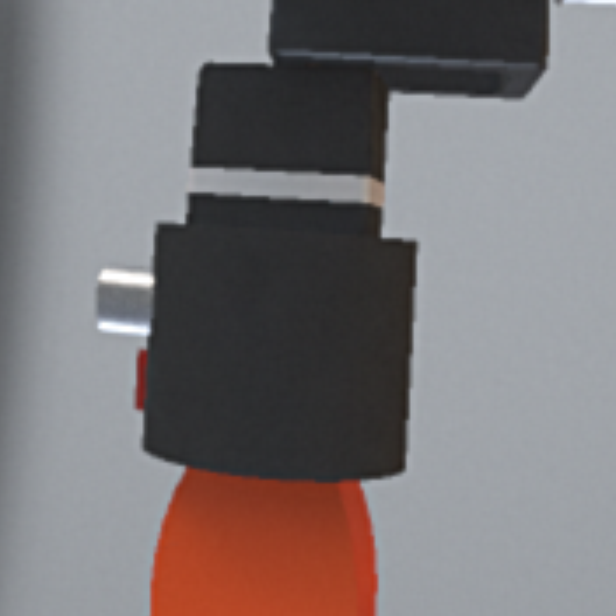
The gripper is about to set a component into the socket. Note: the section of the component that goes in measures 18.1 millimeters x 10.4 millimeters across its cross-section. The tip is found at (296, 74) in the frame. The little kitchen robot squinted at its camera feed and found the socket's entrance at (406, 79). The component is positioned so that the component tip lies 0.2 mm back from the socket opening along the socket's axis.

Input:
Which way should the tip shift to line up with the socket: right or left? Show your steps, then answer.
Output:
Tip at (296, 74), socket at (406, 79)
Gap along the axis ≈ 0.2 mm
Pushed straight in, it lands at (296, 72)
Its miss has a component of 110.4 px left
Scale that way ≈ 9.86 px/mm
Offset = 110.4 / 9.86 = 11.2 mm
=> Right
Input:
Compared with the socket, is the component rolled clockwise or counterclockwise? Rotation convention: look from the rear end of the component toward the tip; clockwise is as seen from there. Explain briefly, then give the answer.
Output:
Across its tip, its midline runs from (215, 71) to (379, 76)
Matched to the socket, that would run from (213, 68) to (381, 78)
So it's rolled about 8° counterclockwise
=> Counterclockwise
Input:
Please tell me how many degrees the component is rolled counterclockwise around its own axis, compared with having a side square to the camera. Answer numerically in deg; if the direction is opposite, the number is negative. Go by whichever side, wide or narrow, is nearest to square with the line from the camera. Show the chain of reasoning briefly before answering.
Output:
Across its tip, its midline runs from (215, 71) to (379, 76)
Square to the camera, that would run from (212, 67) to (380, 80)
So it's rolled about 14° counterclockwise
=> 14
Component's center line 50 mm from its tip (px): (268, 562)
